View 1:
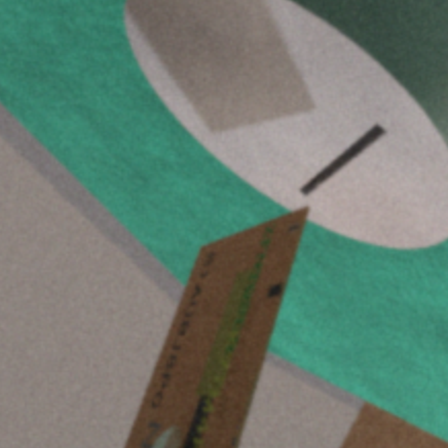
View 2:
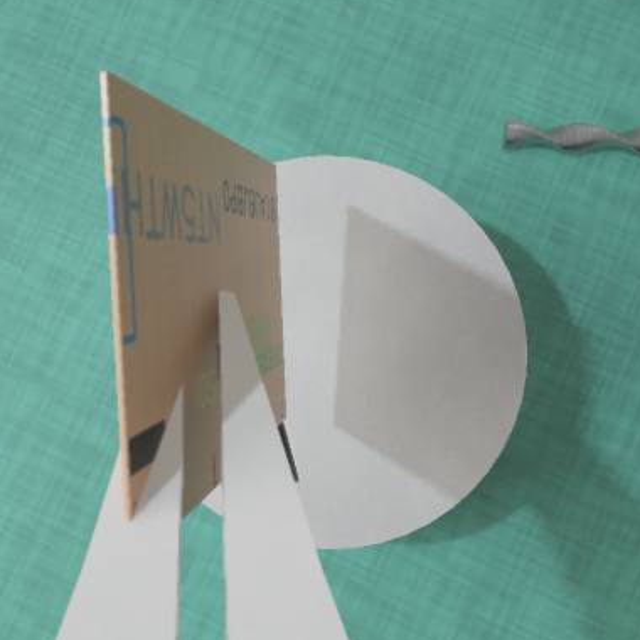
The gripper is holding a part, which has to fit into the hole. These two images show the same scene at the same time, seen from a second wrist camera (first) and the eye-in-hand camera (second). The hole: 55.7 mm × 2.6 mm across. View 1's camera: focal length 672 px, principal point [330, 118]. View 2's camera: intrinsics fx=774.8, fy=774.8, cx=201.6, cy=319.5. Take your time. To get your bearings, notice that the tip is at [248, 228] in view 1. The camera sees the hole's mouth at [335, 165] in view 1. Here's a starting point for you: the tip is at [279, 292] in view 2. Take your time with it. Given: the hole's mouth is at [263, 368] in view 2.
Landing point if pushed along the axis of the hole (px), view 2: [276, 303]
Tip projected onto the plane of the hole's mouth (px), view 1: [295, 164]
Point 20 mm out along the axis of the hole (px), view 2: [265, 366]

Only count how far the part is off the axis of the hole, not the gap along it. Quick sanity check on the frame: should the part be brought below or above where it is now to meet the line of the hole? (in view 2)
Below
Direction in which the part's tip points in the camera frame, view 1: [0.25, -0.82, 0.51]
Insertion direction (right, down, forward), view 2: [0.06, 0.09, 0.99]
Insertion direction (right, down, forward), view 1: [0.52, -0.72, 0.47]

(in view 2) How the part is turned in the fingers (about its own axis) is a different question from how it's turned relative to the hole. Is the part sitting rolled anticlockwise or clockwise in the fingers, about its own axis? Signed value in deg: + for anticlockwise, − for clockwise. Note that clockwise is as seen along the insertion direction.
+2.9
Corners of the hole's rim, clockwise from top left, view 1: [298, 190], [376, 123], [386, 131], [305, 195]

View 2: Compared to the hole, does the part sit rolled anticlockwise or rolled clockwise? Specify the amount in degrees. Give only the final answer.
Clockwise, 13.6 degrees

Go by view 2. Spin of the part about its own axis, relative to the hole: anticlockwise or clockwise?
Clockwise

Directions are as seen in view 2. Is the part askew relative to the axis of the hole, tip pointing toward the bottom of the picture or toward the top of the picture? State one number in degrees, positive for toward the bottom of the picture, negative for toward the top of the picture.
-9.1

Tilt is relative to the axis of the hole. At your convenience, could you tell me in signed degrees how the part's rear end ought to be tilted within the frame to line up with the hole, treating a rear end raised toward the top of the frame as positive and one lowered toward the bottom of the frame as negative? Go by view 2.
+9.1°

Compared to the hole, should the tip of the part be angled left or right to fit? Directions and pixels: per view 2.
Left.

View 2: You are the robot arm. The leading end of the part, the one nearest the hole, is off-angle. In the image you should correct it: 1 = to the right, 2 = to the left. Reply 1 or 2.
2
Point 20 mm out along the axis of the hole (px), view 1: [289, 231]
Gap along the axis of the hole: 21.0 mm
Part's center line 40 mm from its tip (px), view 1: [190, 398]

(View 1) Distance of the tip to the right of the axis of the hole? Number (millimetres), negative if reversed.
-8.2

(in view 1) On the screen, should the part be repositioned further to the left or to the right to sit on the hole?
It should be repositioned further to the right.
